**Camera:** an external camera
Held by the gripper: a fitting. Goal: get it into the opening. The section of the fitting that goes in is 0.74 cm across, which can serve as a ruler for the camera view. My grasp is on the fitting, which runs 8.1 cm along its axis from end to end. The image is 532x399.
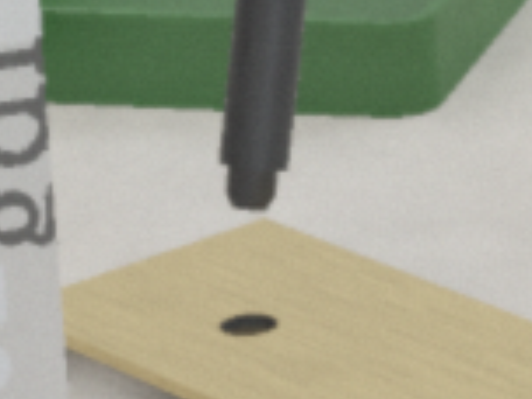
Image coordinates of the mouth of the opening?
(248, 324)

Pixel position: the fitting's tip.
(248, 209)

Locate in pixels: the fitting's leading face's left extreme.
(230, 207)

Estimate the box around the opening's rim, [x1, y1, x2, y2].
[219, 313, 278, 336]

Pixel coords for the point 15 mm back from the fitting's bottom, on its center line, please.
(260, 104)

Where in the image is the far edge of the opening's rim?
(248, 313)

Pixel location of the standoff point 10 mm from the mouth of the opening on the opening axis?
(244, 259)

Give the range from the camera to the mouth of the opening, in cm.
66.3 cm

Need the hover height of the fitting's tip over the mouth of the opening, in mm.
19.1

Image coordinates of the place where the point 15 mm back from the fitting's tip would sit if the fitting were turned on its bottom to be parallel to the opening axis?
(242, 109)

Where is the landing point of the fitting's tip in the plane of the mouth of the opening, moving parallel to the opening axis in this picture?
(257, 333)

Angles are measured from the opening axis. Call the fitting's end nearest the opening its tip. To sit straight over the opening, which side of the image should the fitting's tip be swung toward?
Right

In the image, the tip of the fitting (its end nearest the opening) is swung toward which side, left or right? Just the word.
left

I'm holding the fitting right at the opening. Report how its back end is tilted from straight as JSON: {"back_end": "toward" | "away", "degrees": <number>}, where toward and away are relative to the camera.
{"back_end": "away", "degrees": 14}

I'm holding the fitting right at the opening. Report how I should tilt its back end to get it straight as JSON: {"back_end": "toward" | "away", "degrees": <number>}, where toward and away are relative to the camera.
{"back_end": "toward", "degrees": 14}

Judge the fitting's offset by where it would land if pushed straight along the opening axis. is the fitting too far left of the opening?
no

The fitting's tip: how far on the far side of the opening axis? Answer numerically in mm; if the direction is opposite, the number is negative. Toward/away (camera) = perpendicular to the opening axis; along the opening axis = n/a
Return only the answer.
-3.7
